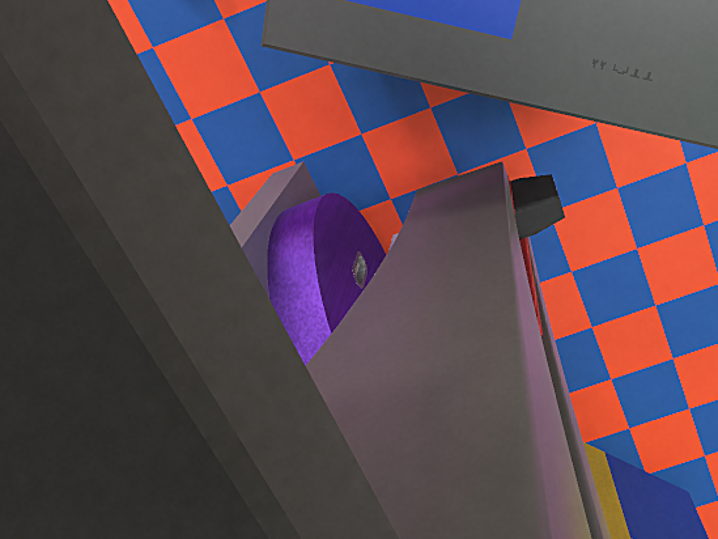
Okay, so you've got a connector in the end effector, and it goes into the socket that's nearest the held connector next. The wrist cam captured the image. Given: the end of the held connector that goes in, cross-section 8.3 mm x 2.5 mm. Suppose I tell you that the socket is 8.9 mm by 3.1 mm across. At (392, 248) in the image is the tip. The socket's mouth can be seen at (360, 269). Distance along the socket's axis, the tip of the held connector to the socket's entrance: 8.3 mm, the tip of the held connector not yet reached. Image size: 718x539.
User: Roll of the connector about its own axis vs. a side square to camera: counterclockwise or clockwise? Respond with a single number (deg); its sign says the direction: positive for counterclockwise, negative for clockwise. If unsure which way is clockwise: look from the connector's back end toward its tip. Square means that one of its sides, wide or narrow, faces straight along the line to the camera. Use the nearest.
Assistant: 24

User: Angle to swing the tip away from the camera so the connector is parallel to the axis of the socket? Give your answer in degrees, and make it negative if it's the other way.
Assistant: -2

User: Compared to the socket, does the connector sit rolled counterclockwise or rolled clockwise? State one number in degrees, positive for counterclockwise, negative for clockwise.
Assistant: 2

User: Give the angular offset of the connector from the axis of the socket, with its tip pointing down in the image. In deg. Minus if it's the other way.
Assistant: -2

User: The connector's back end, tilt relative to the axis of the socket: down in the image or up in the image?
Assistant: down

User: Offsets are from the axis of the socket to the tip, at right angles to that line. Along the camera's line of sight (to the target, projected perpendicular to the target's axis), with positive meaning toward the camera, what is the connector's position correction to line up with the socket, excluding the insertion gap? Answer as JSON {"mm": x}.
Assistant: {"mm": -3.4}

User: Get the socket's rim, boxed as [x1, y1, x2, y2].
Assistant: [354, 255, 365, 284]

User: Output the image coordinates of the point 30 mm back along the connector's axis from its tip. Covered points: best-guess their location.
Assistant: (545, 199)

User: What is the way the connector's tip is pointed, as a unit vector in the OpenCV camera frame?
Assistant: [-0.94, 0.31, 0.12]

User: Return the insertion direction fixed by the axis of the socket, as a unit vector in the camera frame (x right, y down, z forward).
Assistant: [-0.93, 0.35, 0.09]

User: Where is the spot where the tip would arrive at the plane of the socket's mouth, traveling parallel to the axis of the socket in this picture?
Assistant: (352, 263)

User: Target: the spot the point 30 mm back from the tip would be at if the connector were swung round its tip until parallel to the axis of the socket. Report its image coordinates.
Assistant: (543, 192)
